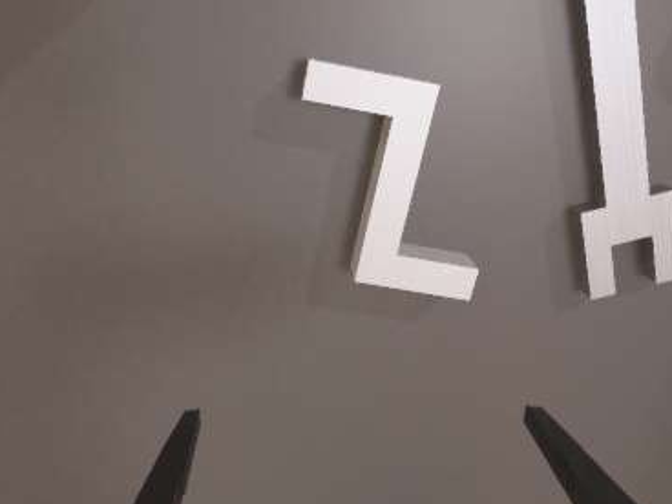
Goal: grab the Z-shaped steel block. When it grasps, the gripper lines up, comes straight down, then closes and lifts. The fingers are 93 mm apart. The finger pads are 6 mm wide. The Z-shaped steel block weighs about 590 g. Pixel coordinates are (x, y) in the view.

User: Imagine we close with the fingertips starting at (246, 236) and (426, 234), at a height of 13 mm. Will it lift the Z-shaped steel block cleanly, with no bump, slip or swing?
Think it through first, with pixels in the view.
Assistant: Way in: clear.
The fingers overlap it by 9 mm from their tips.
Width at the pads: 21 mm
Once gripped, the pads press on it about 20° from head-on.
Weight: about 590 g
Center of mass: (391, 183), 27 mm horizontally from the middle of where it's gripped
That's more twist than the pads can resist.
Answer: No
